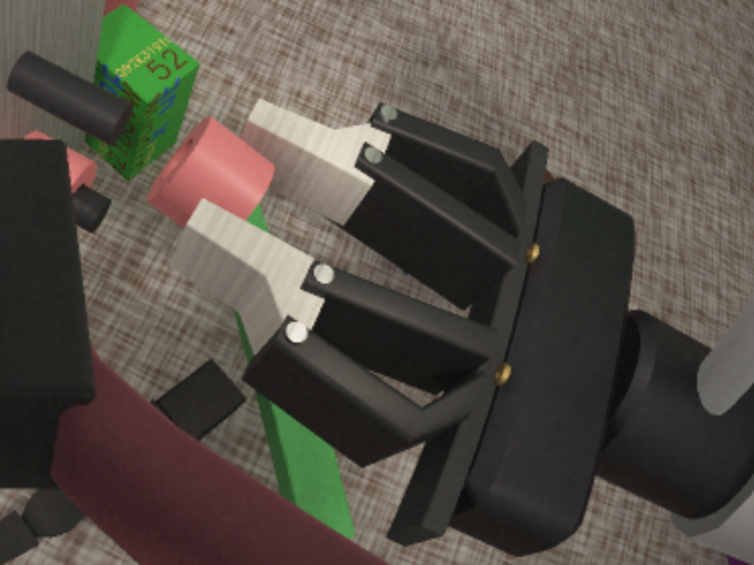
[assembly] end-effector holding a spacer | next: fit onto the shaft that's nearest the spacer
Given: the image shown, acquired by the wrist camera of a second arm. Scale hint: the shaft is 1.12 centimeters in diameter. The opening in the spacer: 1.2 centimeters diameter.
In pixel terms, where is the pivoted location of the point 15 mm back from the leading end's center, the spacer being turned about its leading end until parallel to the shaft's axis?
(232, 186)
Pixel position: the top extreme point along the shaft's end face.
(132, 104)
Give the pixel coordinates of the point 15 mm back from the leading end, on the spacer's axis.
(226, 194)
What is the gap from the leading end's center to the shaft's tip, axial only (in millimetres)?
15 mm
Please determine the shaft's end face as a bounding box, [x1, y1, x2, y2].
[109, 104, 133, 146]
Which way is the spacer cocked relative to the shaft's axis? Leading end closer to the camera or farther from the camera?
closer
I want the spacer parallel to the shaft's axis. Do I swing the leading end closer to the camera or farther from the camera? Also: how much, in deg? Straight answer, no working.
farther, 14°
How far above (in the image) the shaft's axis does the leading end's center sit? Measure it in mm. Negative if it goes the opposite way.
-1
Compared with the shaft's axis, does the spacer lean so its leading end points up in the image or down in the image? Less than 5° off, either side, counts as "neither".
up
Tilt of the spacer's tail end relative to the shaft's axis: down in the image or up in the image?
down
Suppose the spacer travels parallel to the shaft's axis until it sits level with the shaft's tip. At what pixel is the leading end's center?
(125, 130)
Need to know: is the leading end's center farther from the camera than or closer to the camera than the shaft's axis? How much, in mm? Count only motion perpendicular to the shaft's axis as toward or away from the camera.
Can't tell exactly from this view: probably between 6 mm farther and 16 mm farther. I'd look again from closer, or from another side.
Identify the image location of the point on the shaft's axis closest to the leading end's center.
(176, 153)
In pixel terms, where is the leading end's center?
(178, 157)
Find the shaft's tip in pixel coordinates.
(121, 125)
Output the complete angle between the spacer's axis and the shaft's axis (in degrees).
17°
